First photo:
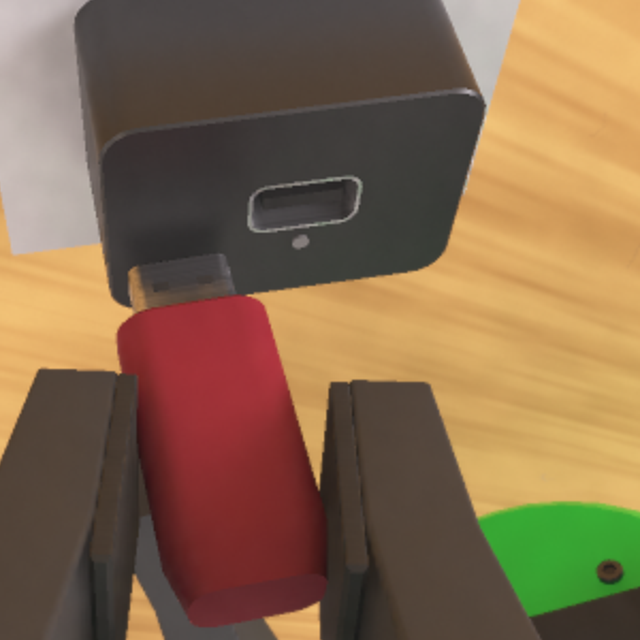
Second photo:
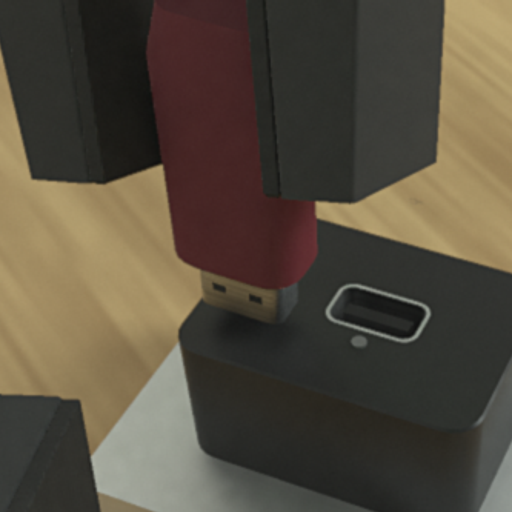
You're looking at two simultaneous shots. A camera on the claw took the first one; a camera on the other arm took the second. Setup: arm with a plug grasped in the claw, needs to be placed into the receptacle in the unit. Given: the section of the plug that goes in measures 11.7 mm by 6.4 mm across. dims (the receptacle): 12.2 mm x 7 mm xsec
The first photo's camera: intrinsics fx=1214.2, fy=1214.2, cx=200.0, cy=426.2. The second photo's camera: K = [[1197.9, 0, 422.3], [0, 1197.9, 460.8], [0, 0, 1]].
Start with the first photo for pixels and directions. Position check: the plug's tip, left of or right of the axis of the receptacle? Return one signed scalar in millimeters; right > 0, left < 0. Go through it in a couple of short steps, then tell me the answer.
Leading end at x=177, y=275, receptacle at x=304, y=204
Gap along the axis ≈ 2.4 mm
Pushed straight in, it lands at x=173, y=259
Its miss has a component of 140.0 px left
Scale that way ≈ 8.6 px/mm
Offset = 140.0 / 8.6 = 16.3 mm
=> -16.3
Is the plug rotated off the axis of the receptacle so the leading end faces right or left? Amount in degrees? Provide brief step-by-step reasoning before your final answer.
Leading end at x=177, y=275
30 mm back along its center line: x=232, y=496
If it were straight, that would be at x=225, y=498
The difference has a component of 7.0 px right
At about 9.53 px/mm, that's 7.0 / 9.53 = 0.7 mm
Its back end leans asin(0.7 / 30) = 1° that way, so its leading end points left
=> 1 deg left
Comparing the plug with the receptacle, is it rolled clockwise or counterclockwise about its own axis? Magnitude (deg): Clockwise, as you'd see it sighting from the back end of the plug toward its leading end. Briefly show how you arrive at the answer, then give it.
Across its leading end, its midline runs from x=128, y=283 to x=225, y=267
Matched to the receptacle, that would run from x=128, y=282 to x=225, y=267
So it's rolled about 0°
=> 0 deg
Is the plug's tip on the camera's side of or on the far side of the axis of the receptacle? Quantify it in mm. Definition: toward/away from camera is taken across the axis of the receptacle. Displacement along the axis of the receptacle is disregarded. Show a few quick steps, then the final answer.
The first photo: leading end at x=177, y=275, receptacle at x=304, y=204
The second photo: leading end at x=250, y=299, receptacle at x=378, y=312
Let g be the gap along the axis, d the offset away from the first photo's camera, and s the offset to the right in the first photo
s ≈ -16.3 mm
In the first photo it looks 3.3 mm out along the axis: 0.77 g + 0.63 d + 0.05 s = 3.3
In the second photo it looks 1.7 mm out along the axis: 0.73 g - 0.67 d - 0.15 s = 1.7
Solving: g = 2.3 mm, d = 3.7 mm
=> 3.7 mm to the far side
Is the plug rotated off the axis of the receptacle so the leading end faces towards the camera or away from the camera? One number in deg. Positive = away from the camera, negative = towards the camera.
0
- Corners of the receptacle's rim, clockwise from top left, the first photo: x=253, y=190, x=359, y=176, x=352, y=218, x=250, y=231
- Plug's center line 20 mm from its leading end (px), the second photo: x=240, y=174
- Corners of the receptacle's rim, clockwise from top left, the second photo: x=346, y=284, x=430, y=308, x=410, y=342, x=325, y=316
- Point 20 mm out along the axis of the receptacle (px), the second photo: x=377, y=190
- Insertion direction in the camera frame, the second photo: [-0.02, 0.64, 0.77]
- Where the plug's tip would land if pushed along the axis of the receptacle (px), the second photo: x=252, y=313
